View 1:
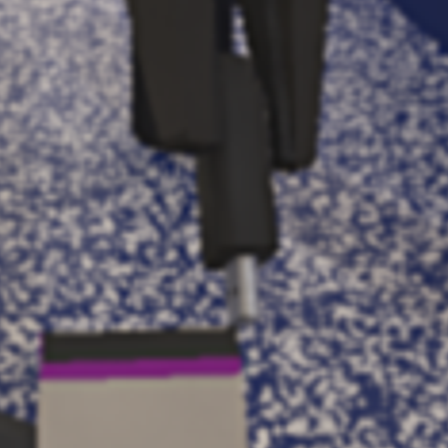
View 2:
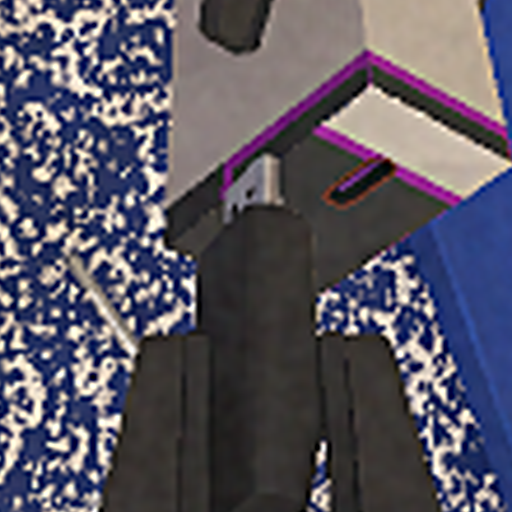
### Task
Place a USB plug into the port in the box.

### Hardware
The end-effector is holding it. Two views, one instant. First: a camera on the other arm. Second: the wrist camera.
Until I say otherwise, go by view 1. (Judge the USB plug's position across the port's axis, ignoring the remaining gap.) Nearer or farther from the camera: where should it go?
nearer
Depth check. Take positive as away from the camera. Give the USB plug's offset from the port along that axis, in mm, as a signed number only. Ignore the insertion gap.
+4.6
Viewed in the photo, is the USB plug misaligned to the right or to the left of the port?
Right
